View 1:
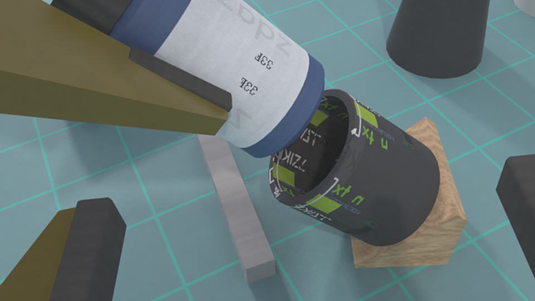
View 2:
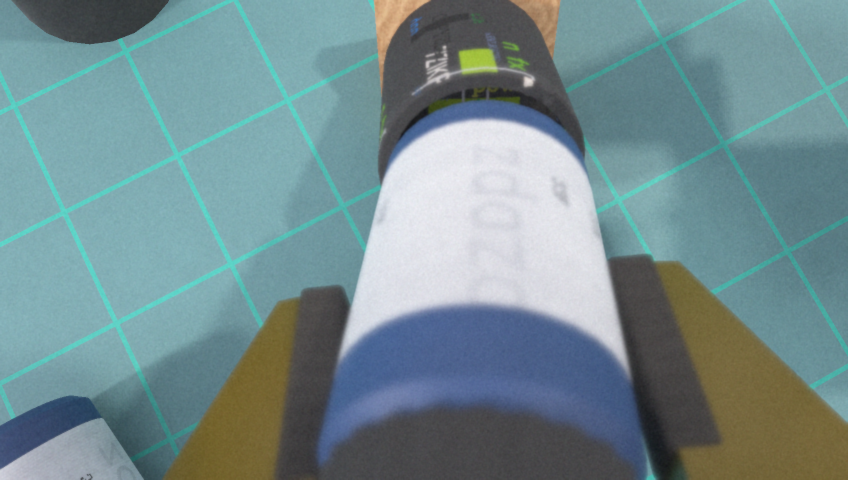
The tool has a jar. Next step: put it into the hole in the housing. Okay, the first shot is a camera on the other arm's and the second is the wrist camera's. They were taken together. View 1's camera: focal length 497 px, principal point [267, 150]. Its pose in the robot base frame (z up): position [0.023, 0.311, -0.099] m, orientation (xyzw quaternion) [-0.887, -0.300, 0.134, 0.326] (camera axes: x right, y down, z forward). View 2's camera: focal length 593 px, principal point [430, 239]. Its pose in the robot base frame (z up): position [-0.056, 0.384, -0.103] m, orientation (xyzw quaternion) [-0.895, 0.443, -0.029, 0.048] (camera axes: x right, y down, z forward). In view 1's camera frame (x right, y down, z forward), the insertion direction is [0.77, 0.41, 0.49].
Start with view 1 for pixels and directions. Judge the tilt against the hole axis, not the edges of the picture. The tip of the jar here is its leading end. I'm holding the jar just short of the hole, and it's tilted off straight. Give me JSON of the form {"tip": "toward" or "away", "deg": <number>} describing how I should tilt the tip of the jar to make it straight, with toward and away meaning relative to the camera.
{"tip": "away", "deg": 4.7}

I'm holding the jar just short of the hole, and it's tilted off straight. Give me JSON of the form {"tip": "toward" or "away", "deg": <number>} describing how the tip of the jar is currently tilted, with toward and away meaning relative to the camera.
{"tip": "toward", "deg": 4.7}

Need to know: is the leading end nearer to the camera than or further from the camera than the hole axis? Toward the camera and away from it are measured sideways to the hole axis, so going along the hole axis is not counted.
nearer

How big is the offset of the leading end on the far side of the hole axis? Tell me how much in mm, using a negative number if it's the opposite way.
-2.8

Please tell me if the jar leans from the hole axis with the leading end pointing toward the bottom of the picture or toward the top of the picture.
down

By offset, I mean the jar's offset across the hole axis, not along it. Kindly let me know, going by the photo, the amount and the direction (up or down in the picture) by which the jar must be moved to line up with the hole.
Down, 5.2 mm

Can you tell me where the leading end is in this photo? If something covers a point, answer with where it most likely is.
[289, 112]

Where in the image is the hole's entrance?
[308, 145]

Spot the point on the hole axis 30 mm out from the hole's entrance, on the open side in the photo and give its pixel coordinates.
[223, 97]

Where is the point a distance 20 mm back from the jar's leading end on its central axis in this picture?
[231, 70]

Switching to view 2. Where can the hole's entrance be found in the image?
[481, 169]

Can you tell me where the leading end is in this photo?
[484, 184]

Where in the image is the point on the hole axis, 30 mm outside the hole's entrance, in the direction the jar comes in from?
[501, 292]

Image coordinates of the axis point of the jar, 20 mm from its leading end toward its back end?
[482, 273]

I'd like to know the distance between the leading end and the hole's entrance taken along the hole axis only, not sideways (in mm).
12.3

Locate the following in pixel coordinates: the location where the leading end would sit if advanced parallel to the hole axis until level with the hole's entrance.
[477, 141]

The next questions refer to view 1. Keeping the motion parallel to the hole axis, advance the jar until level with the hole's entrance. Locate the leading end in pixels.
[322, 131]
